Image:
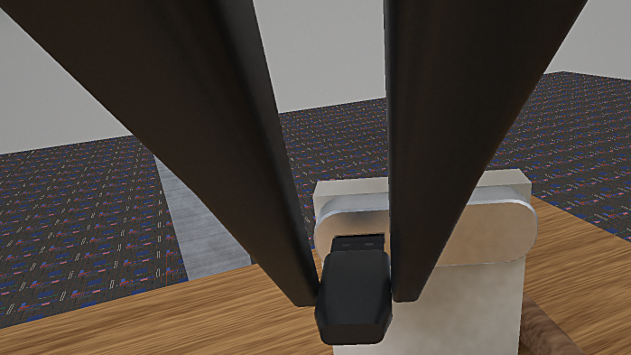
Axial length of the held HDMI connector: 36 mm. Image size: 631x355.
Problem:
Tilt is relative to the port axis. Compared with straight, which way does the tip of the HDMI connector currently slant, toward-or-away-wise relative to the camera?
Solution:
Toward the camera

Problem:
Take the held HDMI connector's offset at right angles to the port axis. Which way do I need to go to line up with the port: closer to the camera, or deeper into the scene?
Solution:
Deeper into the scene.
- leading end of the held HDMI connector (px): x=358, y=243
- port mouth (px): x=360, y=241
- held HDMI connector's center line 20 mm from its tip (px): x=355, y=287
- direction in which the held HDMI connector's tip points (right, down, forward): [0.00, -0.45, 0.89]
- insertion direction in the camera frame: [0.00, -0.41, 0.91]
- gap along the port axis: 8 mm
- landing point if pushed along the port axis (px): x=359, y=231
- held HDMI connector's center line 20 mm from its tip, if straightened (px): x=356, y=284
